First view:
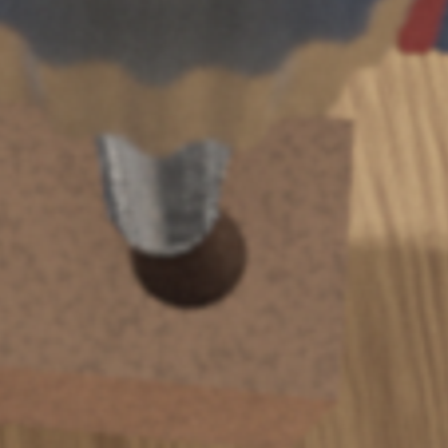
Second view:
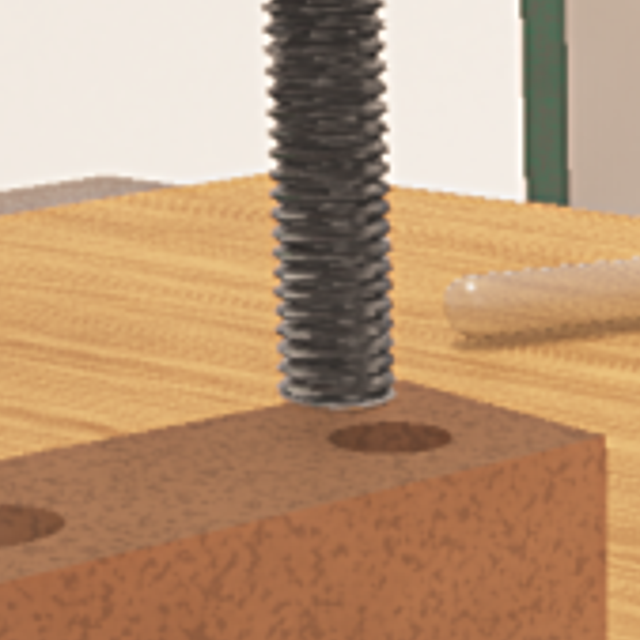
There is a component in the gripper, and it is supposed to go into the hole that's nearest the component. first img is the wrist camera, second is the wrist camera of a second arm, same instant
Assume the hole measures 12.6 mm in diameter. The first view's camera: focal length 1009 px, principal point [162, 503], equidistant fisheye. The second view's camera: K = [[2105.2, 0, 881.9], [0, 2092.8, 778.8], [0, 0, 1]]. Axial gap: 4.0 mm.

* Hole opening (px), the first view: [188, 253]
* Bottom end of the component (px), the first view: [162, 201]
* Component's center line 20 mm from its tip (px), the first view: [164, 124]
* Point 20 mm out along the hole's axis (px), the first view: [198, 180]
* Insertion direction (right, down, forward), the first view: [-0.02, 0.08, 1.00]
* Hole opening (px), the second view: [391, 437]
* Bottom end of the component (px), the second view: [337, 397]
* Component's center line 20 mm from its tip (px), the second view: [330, 200]
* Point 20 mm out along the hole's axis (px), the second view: [380, 241]
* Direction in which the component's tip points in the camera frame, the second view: [-0.08, 0.89, 0.44]
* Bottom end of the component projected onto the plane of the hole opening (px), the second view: [339, 435]
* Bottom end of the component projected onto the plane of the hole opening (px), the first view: [161, 214]
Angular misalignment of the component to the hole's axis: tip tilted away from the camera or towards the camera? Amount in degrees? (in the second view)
2° away
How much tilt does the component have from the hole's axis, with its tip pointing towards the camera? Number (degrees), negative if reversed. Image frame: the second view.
-2
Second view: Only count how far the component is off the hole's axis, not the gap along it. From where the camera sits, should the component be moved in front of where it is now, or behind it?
in front
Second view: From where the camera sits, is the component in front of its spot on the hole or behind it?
behind
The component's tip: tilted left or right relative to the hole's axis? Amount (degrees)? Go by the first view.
0°
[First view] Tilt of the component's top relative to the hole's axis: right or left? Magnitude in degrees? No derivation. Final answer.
0°
